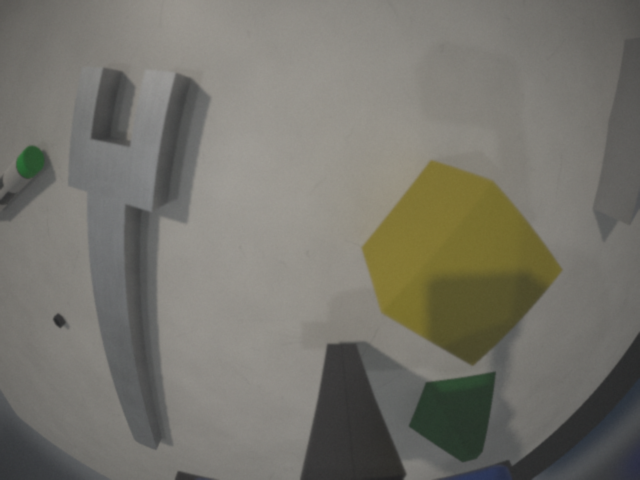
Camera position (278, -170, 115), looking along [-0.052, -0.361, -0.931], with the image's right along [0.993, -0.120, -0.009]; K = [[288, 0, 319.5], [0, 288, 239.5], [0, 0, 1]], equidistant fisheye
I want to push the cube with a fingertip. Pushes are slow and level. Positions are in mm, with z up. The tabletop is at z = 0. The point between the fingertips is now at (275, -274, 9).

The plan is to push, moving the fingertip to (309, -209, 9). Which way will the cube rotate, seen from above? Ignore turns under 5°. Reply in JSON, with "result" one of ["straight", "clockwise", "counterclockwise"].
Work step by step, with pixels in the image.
The push goes from (340, 354) to (409, 224).
In the image, it goes mostly up.
The center of mass is at (456, 258). Projected to the push's height, it's at (442, 243).
The push's line passes left of the center of mass.
Pushing up, left of the center of mass, turns it clockwise.
Answer: {"result": "clockwise"}
